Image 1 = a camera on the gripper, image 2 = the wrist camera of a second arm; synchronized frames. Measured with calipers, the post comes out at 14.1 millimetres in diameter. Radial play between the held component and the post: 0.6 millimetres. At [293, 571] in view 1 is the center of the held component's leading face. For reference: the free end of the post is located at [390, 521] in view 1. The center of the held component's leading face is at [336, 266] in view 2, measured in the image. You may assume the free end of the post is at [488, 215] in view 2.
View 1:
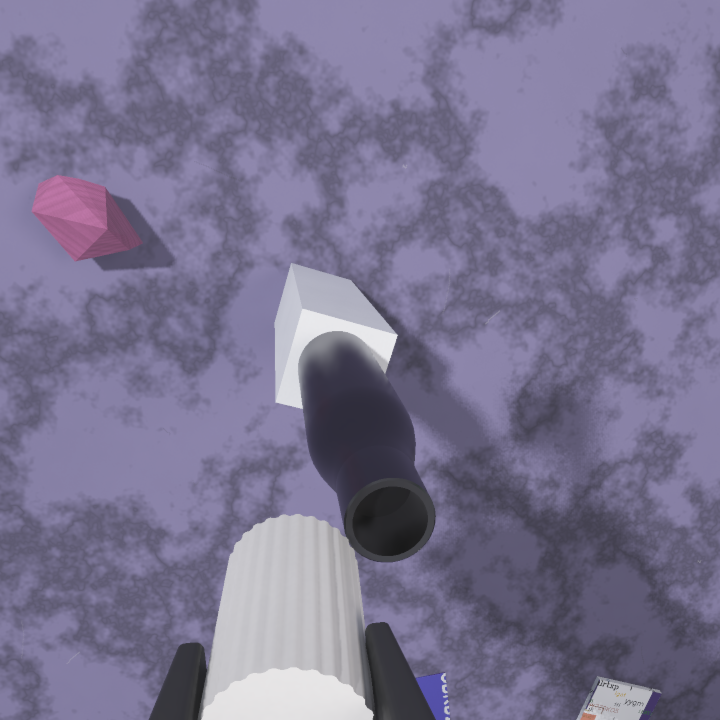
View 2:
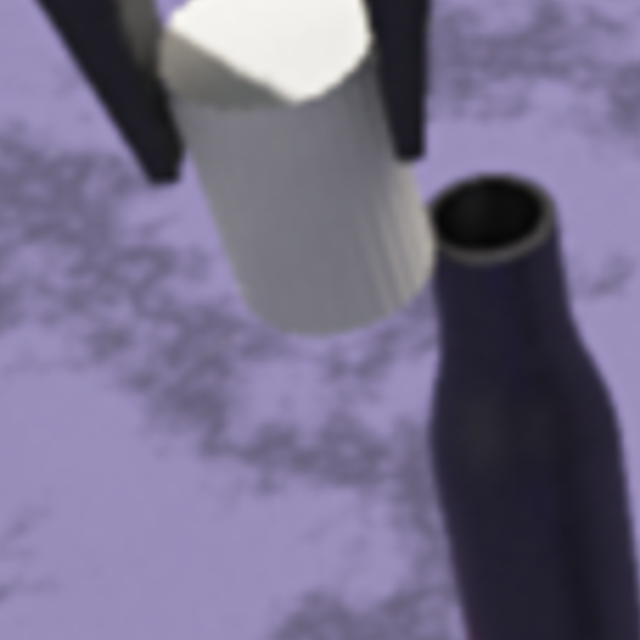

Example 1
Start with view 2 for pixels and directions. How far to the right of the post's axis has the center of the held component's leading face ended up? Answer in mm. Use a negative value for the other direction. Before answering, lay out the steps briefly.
Leading end at [336, 266], post at [488, 215]
Gap along the axis ≈ 0.8 mm
Pushed straight on, it lands at [337, 271]
Its miss has a component of 158.3 px to the left
Scale that way ≈ 10.08 px/mm
Offset = 158.3 / 10.08 = 15.7 mm
=> -15.7
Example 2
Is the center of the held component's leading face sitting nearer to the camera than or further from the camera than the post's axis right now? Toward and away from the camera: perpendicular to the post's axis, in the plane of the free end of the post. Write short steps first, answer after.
View 2: leading end at [336, 266], post at [488, 215]
View 1: leading end at [293, 571], post at [390, 521]
Let g be the gap along the axis, d the offset away from view 2's camera, and s the offset to the right in view 2
s ≈ -15.7 mm
In view 2 it looks -2.8 mm out along the axis: 0.75 g + 0.67 d + 0.03 s = -2.8
In view 1 it looks 2.0 mm out along the axis: 0.49 g - 0.86 d + 0.14 s = 2.0
Solving: g = 0.8 mm, d = -4.4 mm
=> Nearer
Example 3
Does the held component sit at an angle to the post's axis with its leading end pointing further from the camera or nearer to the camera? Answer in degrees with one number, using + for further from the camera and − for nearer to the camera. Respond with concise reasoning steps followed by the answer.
If it were straight, the held component would be seen about 48° from end-on
It's seen about 46° from end-on
Its tail end leans 48 - 46 = 2° nearer to the camera, so its leading end points further from the camera
=> 2
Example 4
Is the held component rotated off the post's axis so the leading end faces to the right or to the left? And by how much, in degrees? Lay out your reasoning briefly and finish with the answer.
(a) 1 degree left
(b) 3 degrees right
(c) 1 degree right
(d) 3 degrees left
Leading end at [336, 266]
30 mm back along its center line: [265, 43]
If it were straight, that would be at [283, 32]
The difference has a component of 19.6 px to the left
At about 11.28 px/mm, that's 19.6 / 11.28 = 1.7 mm
Its tail end leans asin(1.7 / 30) = 3° that way, so its leading end points to the right
=> b
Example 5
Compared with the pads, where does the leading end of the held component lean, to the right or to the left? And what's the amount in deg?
Right, 3 degrees
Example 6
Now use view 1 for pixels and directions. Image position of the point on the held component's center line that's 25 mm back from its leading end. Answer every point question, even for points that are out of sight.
[288, 701]
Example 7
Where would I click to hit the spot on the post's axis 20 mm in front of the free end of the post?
[418, 600]
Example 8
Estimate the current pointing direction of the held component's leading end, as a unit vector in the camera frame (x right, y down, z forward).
[-0.07, -0.29, 0.95]
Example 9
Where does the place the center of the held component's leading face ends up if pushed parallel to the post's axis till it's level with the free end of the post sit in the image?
[292, 568]
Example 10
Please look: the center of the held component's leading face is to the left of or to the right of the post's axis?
Left
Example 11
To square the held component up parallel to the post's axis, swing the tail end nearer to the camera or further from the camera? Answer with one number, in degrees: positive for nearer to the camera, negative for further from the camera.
2
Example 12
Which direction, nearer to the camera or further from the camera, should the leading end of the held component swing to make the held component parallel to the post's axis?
Further
